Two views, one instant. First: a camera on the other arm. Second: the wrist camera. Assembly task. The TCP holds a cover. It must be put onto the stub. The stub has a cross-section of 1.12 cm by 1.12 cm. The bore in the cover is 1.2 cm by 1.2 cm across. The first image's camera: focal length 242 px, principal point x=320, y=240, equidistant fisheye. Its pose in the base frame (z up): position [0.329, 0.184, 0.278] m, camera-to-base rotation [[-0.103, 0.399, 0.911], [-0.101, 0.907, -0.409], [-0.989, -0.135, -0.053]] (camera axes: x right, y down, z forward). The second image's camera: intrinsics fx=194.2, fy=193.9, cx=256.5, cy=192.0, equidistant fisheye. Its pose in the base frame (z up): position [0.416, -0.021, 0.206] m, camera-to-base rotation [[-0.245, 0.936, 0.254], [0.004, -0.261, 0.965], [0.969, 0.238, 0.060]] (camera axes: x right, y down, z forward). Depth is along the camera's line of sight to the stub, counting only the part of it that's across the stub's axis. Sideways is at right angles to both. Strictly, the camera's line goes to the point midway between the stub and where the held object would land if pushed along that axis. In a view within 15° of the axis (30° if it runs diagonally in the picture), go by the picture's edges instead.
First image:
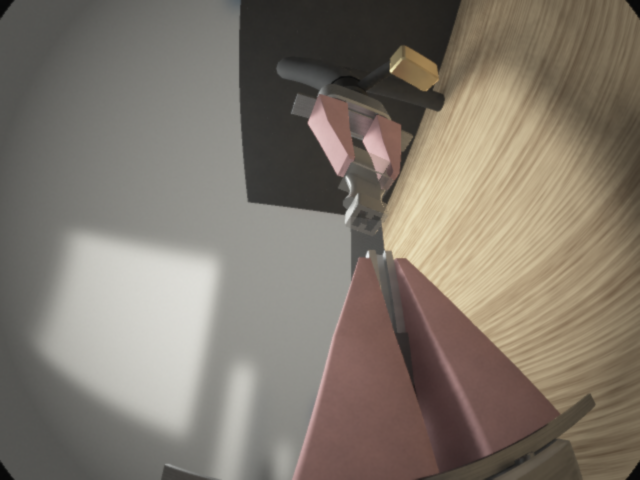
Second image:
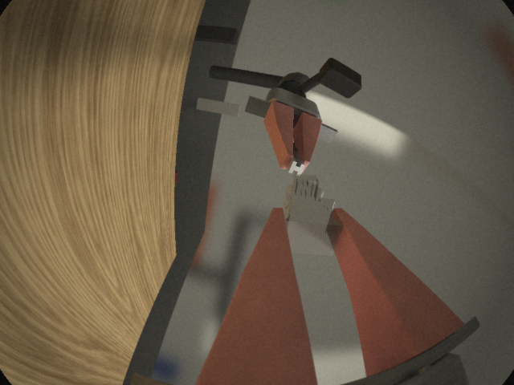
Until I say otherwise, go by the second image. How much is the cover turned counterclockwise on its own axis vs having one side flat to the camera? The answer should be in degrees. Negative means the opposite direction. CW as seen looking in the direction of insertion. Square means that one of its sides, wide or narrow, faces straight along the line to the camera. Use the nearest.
-16
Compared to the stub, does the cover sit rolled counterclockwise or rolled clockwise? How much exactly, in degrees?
counterclockwise, 17 degrees
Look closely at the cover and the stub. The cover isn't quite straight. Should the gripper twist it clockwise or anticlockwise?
clockwise
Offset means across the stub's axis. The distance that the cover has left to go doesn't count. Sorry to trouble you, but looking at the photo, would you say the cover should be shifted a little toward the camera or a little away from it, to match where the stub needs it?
toward
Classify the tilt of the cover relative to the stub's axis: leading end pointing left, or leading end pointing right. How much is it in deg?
right, 8 degrees
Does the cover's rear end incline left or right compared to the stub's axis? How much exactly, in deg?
left, 8 degrees
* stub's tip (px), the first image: x=377, y=257
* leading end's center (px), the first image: x=366, y=221
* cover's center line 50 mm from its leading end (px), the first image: x=365, y=171
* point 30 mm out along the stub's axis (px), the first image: x=369, y=211
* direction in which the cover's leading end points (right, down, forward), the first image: [-0.13, 0.74, -0.66]
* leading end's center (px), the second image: x=303, y=185
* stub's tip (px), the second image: x=296, y=168
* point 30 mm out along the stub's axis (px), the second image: x=304, y=184
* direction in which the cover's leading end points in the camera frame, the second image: [0.14, -0.50, 0.85]
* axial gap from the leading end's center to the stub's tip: 25 mm
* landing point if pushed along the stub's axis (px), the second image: x=297, y=172
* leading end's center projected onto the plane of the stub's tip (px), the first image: x=371, y=260
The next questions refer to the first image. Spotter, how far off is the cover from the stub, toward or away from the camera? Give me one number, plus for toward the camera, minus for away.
-2 mm
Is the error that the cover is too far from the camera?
Yes
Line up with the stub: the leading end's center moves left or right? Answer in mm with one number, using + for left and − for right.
-3
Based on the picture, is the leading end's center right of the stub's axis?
no
